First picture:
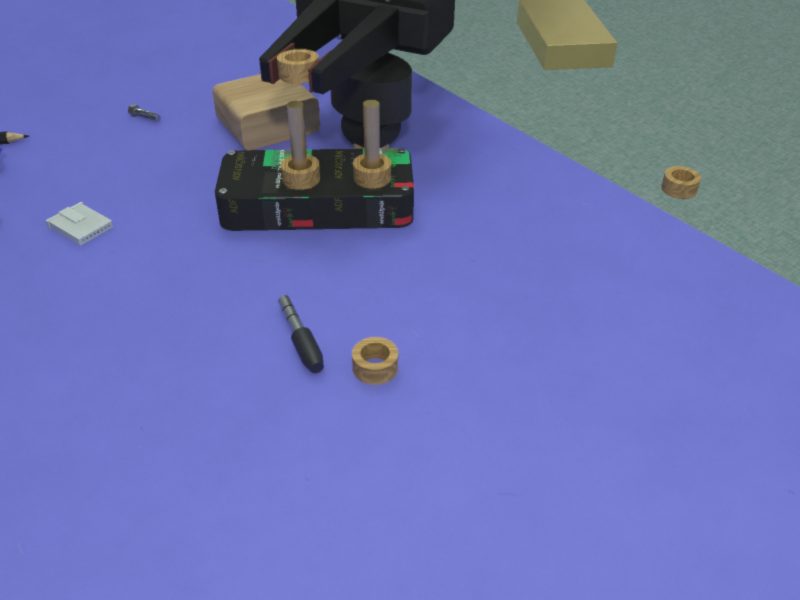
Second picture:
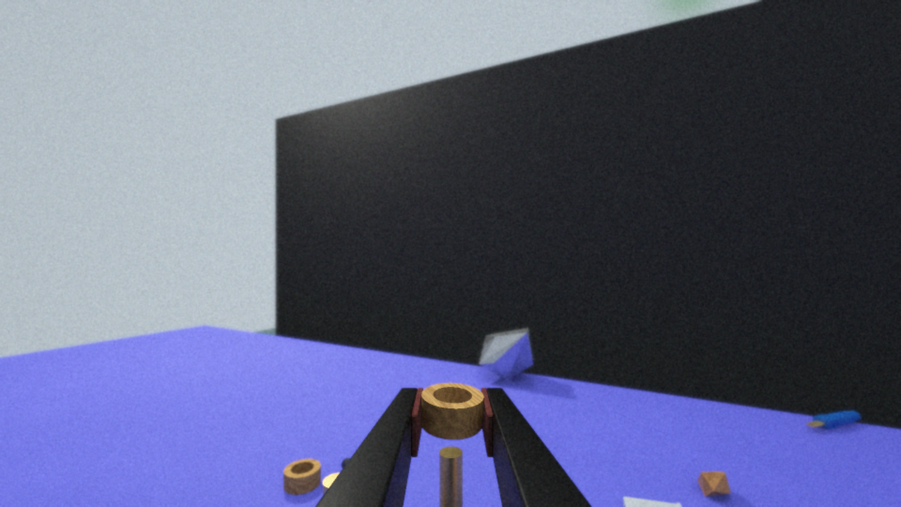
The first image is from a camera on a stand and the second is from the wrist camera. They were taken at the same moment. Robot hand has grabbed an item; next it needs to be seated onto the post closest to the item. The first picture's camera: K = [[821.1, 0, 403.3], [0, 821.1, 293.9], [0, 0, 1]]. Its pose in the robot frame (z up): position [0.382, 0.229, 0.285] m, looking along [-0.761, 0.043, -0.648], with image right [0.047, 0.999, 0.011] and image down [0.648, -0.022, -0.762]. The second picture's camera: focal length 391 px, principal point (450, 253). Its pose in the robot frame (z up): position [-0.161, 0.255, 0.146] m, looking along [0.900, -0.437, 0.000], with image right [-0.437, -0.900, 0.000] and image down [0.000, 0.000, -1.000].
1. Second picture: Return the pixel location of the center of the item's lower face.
(451, 424)
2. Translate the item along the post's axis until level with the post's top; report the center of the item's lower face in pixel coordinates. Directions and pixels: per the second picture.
(451, 462)
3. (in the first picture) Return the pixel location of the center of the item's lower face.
(299, 75)
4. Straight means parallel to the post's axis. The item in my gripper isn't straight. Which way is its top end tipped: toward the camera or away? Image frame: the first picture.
Away from the camera.
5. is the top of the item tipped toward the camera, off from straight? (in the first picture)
no
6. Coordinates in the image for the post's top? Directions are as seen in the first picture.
(295, 104)
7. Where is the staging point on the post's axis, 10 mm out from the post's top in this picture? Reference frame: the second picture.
(451, 425)
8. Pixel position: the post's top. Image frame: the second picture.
(451, 452)
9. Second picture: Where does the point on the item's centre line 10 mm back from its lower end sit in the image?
(452, 396)
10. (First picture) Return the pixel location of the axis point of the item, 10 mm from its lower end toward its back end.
(297, 57)
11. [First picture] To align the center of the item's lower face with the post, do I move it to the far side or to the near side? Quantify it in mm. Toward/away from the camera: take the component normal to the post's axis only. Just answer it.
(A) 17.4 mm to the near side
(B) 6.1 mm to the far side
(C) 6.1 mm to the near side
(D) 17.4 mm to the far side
C
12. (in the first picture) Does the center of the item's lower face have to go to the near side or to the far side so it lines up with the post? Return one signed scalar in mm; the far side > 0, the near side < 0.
-6.1
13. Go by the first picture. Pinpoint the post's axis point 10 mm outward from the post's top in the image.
(293, 87)
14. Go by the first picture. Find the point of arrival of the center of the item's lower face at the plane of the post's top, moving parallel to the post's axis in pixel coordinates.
(301, 98)
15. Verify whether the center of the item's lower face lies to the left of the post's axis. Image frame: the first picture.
no
